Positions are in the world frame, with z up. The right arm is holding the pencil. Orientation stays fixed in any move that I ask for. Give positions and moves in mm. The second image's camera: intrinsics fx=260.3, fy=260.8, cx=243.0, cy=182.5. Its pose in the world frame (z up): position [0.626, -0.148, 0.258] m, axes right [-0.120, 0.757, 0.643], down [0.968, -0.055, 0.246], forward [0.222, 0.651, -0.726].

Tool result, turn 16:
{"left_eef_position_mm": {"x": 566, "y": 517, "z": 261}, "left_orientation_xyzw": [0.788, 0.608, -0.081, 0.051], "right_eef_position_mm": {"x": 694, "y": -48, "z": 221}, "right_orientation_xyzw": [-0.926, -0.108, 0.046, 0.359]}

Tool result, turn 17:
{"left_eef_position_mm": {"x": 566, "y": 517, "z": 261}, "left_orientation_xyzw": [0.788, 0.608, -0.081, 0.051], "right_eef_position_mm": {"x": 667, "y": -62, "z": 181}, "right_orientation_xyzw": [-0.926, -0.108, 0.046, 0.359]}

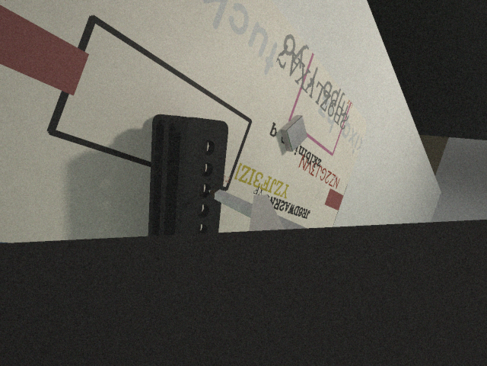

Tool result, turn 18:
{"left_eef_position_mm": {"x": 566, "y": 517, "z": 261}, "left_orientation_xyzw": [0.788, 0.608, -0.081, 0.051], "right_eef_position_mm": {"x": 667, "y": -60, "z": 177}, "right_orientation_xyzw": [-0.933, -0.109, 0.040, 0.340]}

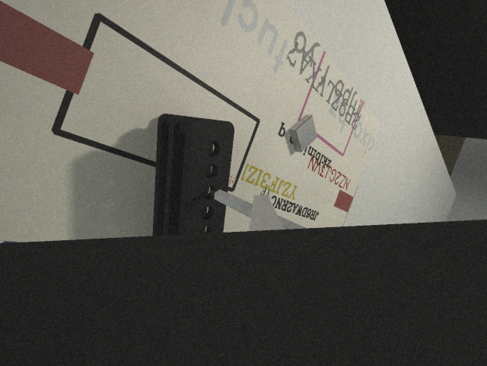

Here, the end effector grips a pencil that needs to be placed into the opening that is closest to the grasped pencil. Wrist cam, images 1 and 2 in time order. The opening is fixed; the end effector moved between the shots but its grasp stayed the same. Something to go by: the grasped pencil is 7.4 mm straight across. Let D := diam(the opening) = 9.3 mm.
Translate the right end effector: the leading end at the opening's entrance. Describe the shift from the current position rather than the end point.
{"x": 2, "y": 1, "z": 0}
